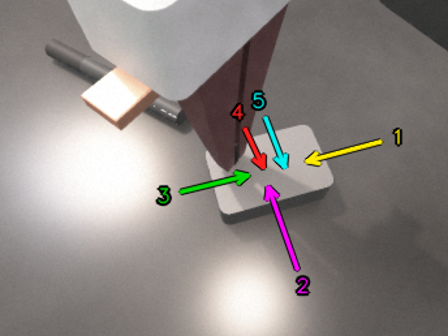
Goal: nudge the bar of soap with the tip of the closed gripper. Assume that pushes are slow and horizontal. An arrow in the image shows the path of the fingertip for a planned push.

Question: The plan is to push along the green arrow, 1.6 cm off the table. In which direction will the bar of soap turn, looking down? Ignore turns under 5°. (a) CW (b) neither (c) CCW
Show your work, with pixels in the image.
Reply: The push goes from (181, 191) to (247, 175).
In the image, it goes mostly right.
The center of mass is at (267, 173).
The push's line passes through the center of mass.
Pushing right, through the center of mass, slides it with almost no turn.
Answer: b
